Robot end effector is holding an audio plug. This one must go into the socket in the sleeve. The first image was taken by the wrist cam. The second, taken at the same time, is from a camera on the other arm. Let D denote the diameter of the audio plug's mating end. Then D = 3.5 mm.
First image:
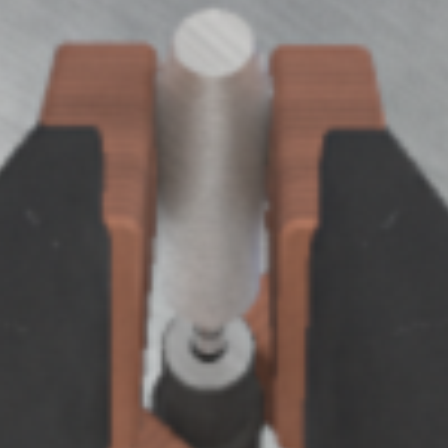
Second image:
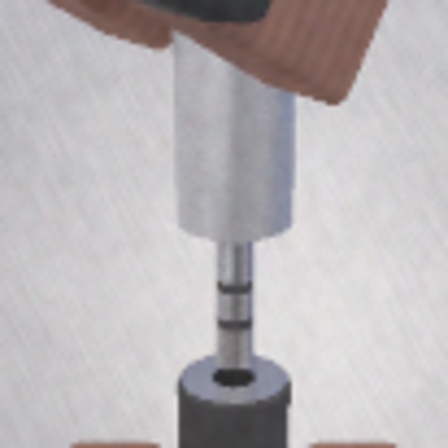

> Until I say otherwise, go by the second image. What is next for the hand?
It's lined up and straight, so slide it straight in.
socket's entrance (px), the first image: [208, 345]
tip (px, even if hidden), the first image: [209, 340]
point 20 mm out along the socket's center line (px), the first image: [210, 256]
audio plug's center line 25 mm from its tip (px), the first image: [210, 225]
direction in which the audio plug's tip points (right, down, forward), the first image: [-0.03, 0.68, 0.74]
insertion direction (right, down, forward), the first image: [-0.03, 0.68, 0.74]
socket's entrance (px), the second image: [233, 377]
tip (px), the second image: [235, 365]
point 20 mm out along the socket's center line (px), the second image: [233, 165]
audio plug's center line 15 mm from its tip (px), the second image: [234, 208]
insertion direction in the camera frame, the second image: [0.00, 0.92, 0.40]
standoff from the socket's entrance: 0.0011 m
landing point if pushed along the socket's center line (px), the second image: [235, 377]
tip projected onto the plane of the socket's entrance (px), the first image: [208, 344]
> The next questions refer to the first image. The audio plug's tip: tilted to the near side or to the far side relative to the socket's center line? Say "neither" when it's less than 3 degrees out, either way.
neither
